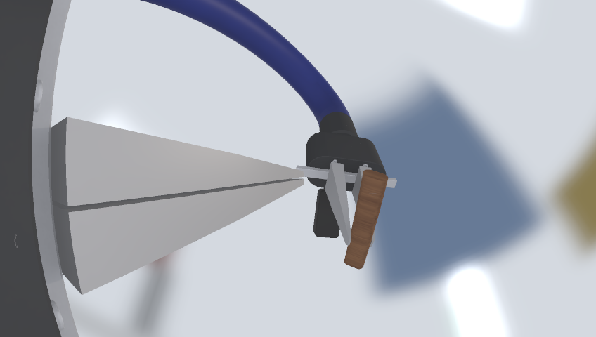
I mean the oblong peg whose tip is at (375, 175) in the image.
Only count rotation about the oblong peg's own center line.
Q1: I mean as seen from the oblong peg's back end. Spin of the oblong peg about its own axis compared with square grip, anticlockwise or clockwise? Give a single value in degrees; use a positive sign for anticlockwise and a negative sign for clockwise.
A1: 28

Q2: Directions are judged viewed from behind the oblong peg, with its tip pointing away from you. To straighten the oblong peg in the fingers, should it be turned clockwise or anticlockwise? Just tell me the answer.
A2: clockwise

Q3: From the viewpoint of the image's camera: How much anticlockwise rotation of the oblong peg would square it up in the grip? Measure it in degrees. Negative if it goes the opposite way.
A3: 28
